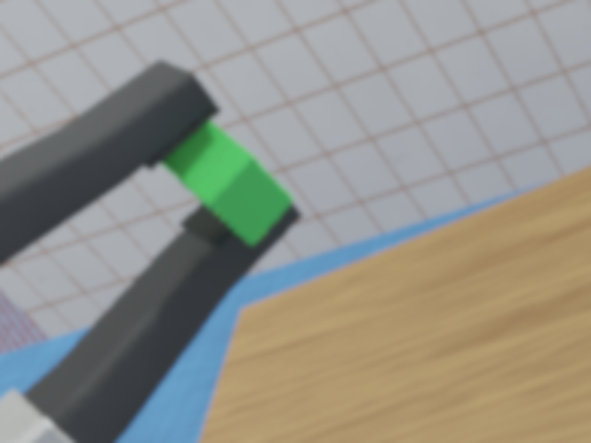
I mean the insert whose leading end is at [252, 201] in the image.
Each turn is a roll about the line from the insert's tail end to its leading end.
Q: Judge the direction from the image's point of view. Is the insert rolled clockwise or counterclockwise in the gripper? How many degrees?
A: counterclockwise, 8 degrees
